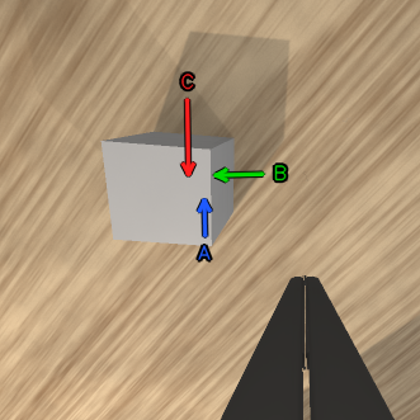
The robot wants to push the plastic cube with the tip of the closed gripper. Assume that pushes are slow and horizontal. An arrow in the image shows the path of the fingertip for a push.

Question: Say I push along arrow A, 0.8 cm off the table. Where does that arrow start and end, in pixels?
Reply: From (205, 235) to (204, 200)

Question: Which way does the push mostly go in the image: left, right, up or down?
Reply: up

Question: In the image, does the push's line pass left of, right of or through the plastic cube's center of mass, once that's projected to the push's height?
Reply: Right of it

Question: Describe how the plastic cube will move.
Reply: It slides, and turns counterclockwise by about 5° (seen from above).
